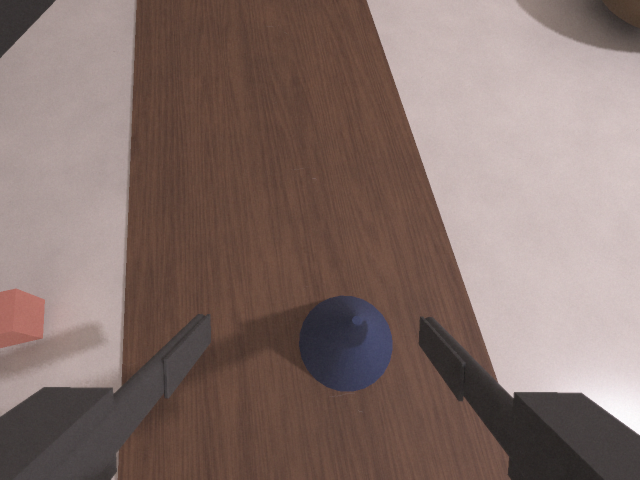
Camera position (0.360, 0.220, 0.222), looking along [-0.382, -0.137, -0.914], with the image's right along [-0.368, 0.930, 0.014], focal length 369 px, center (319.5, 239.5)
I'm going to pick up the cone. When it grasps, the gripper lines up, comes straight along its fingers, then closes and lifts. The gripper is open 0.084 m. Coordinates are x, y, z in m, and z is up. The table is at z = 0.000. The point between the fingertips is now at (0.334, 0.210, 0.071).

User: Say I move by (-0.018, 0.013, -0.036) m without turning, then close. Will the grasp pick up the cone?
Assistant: Yes.

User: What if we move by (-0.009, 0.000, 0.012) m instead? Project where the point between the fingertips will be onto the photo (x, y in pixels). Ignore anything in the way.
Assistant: (324, 300)

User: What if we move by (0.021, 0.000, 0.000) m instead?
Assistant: (294, 380)

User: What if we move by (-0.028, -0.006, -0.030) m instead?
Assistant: (324, 283)

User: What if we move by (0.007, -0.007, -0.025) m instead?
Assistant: (294, 348)

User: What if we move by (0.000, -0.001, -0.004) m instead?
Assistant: (314, 330)

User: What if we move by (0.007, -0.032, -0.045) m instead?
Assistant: (253, 333)
